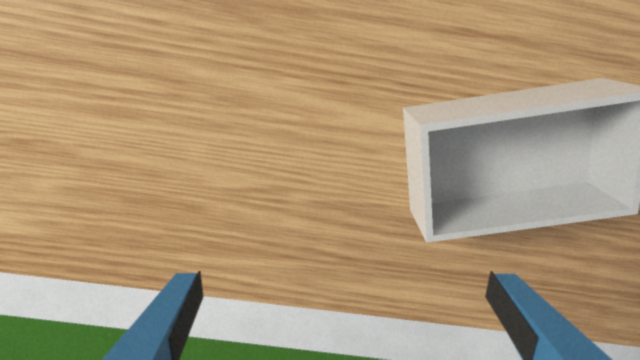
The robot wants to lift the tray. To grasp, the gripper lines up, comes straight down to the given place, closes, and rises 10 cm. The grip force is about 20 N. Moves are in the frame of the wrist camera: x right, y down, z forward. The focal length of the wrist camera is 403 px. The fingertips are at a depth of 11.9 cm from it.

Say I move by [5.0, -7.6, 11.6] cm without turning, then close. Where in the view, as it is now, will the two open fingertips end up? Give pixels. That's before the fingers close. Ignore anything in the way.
[346, 101] and [490, 103]

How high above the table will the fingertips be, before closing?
1.6 cm

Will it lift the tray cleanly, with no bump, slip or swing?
No.

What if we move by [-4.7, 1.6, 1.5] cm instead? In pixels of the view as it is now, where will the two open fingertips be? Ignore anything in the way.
[74, 319] and [328, 319]

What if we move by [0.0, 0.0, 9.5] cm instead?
[254, 237] and [413, 237]
